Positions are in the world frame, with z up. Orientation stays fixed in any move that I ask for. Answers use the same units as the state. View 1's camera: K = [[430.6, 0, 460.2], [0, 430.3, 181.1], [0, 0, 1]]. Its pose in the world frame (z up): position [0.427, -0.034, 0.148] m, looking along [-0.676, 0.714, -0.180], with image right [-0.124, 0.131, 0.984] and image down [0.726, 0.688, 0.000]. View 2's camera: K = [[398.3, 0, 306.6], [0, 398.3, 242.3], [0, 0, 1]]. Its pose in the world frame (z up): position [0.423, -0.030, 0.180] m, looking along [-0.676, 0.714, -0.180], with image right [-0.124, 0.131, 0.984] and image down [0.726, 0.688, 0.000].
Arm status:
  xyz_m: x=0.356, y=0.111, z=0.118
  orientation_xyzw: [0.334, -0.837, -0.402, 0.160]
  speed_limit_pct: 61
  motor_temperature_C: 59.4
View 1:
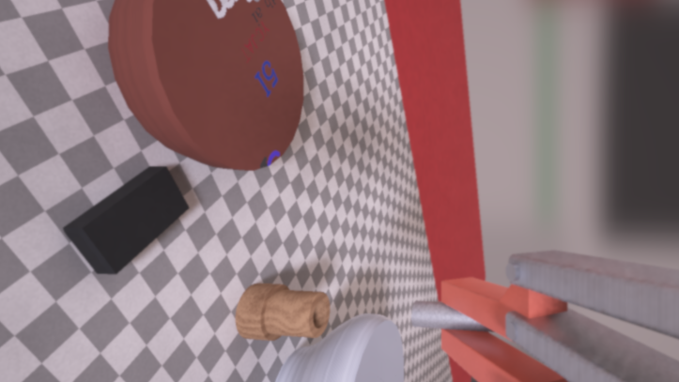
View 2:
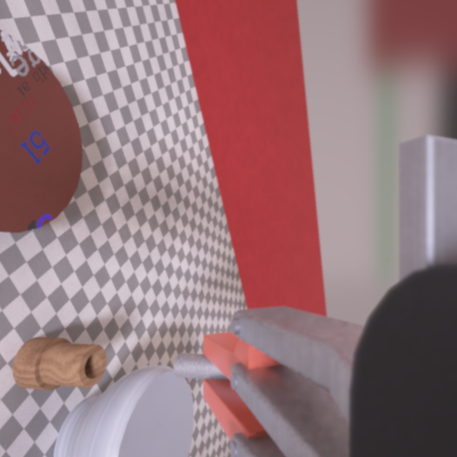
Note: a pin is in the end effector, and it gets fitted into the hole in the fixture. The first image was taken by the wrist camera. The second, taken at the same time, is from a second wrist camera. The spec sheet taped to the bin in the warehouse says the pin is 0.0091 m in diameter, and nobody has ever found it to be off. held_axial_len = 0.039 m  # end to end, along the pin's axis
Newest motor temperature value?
59.4 C
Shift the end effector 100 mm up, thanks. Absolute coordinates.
x=0.356, y=0.111, z=0.218
